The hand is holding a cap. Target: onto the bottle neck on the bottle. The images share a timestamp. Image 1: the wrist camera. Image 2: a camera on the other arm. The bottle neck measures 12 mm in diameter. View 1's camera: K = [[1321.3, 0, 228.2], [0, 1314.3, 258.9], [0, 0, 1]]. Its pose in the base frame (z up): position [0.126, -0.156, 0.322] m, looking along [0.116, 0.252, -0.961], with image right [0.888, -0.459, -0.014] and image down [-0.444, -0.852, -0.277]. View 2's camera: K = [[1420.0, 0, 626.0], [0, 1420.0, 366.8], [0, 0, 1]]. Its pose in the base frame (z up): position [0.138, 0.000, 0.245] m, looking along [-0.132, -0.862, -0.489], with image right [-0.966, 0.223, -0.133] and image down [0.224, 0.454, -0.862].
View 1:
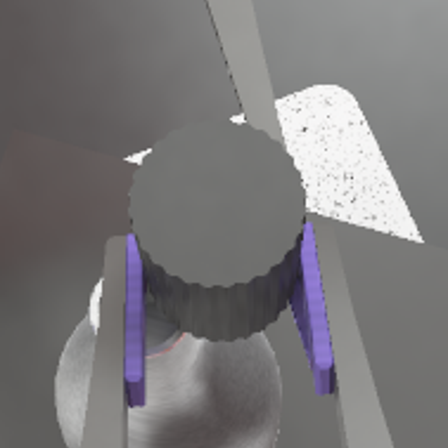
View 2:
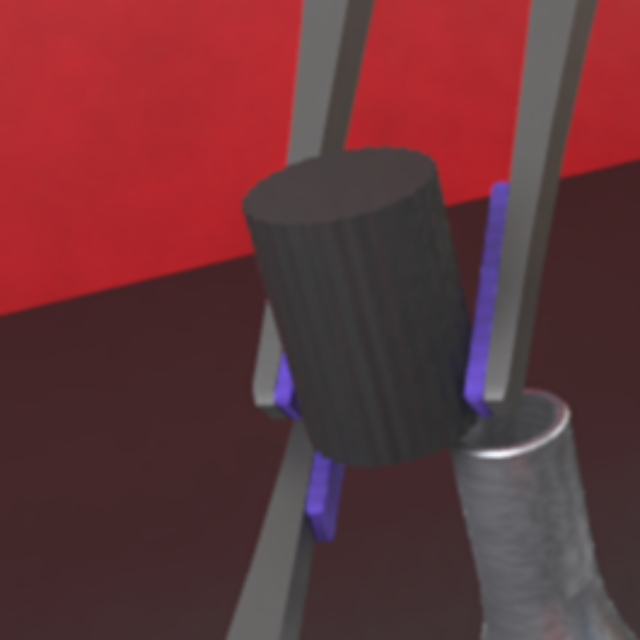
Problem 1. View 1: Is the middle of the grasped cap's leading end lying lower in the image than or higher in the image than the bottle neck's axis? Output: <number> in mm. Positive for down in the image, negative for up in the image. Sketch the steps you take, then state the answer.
Bottom at (222, 268), bottle neck at (141, 307)
Gap along the axis ≈ 2.6 mm
Pushed straight on, it lands at (222, 275)
Its miss has a component of 32.1 px up in the image
Scale that way ≈ 8.41 px/mm
Offset = 32.1 / 8.41 = 3.8 mm
Final answer: -3.8

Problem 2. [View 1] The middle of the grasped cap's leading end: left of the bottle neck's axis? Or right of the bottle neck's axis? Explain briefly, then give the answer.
Bottom at (222, 268), bottle neck at (141, 307)
Gap along the axis ≈ 2.6 mm
Pushed straight on, it lands at (222, 275)
Its miss has a component of 80.9 px right
Scale that way ≈ 8.74 px/mm
Offset = 80.9 / 8.74 = 9.3 mm
Final answer: Right
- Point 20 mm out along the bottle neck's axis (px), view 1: (125, 258)
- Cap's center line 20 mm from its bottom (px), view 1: (218, 214)
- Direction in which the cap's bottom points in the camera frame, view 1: [0.01, 0.28, 0.96]
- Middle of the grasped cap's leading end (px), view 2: (397, 416)
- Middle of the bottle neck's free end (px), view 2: (506, 419)
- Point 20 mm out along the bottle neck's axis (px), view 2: (467, 230)
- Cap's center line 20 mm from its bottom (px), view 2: (349, 224)
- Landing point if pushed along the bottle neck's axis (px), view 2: (403, 439)
